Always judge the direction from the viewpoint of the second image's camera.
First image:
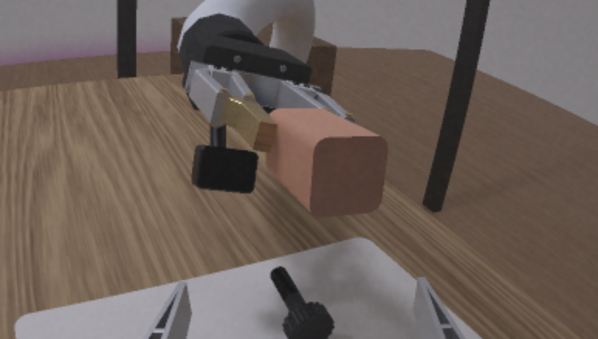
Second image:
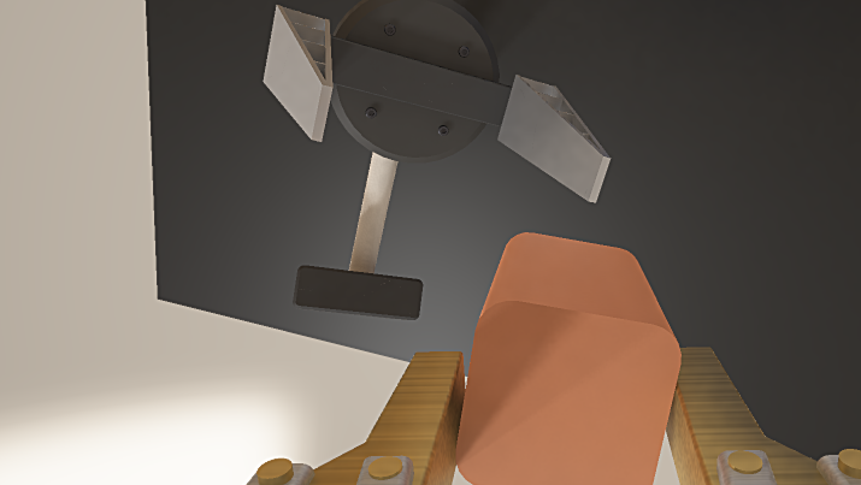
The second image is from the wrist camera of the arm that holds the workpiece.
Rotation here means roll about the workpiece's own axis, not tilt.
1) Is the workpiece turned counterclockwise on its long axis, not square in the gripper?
no
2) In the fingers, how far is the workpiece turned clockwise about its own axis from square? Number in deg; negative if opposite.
11.2
